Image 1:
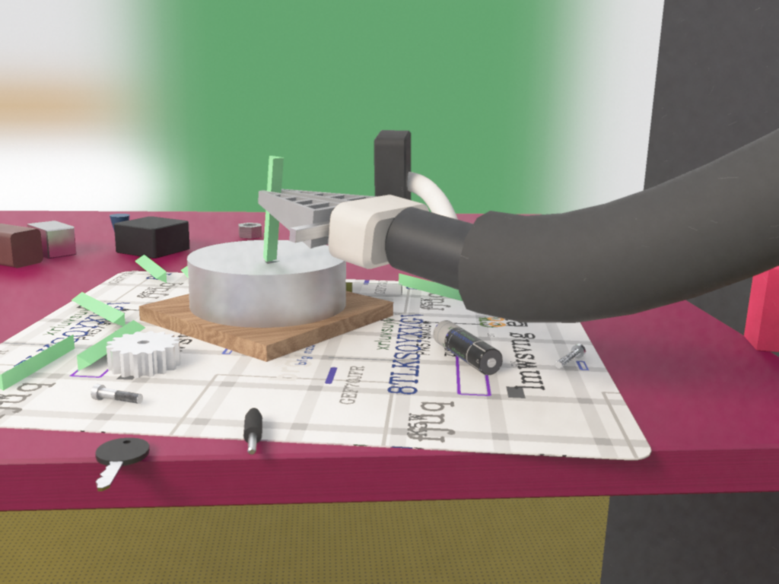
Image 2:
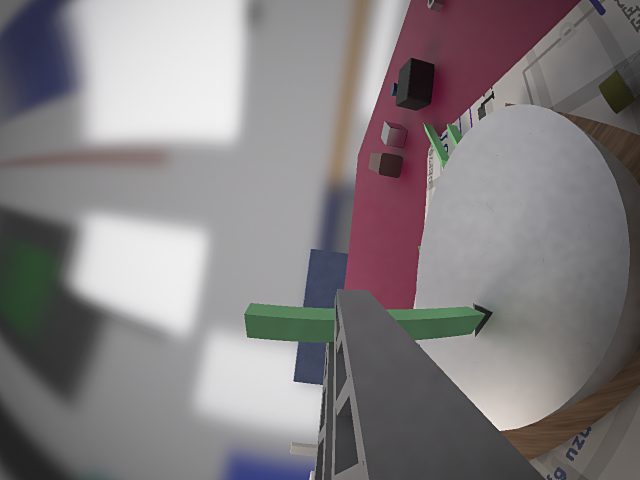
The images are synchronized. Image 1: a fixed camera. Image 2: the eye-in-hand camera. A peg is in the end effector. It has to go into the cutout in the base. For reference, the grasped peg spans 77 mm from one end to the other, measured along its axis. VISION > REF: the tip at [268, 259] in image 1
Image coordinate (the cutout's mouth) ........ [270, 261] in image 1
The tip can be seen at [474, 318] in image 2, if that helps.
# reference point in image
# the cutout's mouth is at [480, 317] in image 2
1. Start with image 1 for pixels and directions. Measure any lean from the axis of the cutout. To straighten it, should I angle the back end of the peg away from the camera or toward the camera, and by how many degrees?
Away from the camera, 4 degrees
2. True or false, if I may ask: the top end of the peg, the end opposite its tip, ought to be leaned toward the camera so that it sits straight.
False
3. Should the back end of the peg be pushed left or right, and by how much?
Left, 5°
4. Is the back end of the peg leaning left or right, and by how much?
Right, 5°
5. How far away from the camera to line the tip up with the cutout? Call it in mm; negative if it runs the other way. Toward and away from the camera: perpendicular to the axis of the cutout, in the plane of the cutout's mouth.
0.3
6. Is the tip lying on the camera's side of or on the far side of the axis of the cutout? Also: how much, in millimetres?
camera's side, 0.3 mm
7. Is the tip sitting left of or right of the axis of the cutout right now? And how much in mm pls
left, 1.3 mm
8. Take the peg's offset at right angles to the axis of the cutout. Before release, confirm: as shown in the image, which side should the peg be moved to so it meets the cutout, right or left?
Right
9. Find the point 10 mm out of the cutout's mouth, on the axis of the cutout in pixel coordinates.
[270, 248]
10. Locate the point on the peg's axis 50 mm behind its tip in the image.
[273, 193]
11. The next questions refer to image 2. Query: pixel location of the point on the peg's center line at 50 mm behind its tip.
[339, 324]
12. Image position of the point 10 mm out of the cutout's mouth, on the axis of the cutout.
[458, 317]
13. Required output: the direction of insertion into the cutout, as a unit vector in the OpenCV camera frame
[0.99, 0.14, 0.01]
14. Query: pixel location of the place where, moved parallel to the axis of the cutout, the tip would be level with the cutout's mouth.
[478, 318]
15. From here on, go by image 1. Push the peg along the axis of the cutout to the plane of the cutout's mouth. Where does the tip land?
[268, 261]
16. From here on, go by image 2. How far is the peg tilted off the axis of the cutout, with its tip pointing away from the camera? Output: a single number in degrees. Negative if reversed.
5
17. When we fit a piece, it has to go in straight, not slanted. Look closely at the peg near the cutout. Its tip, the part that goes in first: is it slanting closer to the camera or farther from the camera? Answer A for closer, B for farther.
B
